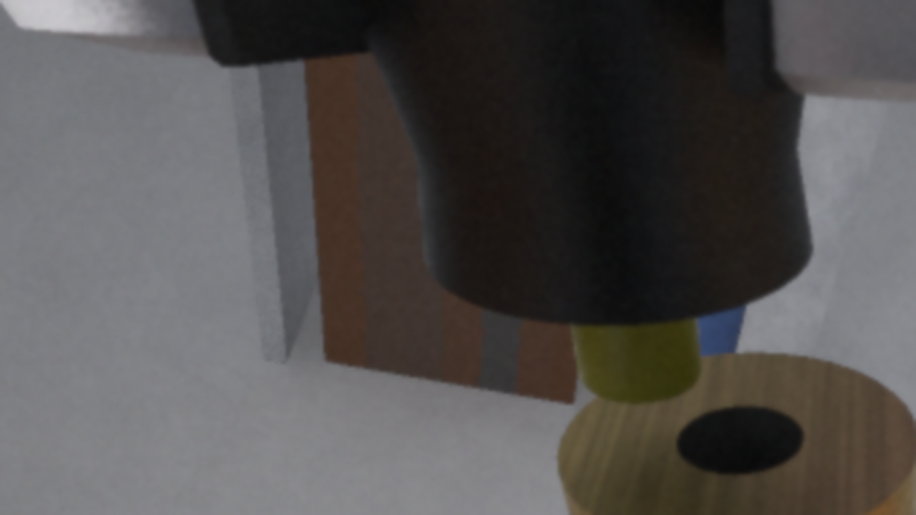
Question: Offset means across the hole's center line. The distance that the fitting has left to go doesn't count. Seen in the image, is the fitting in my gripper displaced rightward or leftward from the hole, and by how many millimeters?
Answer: Leftward, 3.7 mm
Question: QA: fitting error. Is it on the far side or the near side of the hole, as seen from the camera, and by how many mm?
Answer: Far side, 1.7 mm
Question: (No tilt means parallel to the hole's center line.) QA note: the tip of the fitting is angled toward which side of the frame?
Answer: Left
